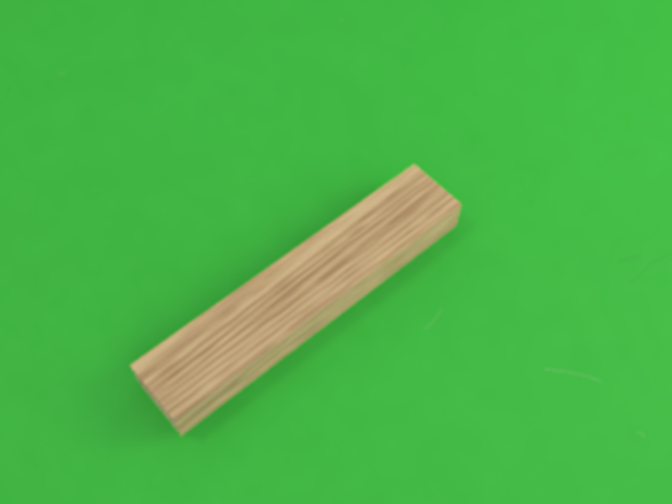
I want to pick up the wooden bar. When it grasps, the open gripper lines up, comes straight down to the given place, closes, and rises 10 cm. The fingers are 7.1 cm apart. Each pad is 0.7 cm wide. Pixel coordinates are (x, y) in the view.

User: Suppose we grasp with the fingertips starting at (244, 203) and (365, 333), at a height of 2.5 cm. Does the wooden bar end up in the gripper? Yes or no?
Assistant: No
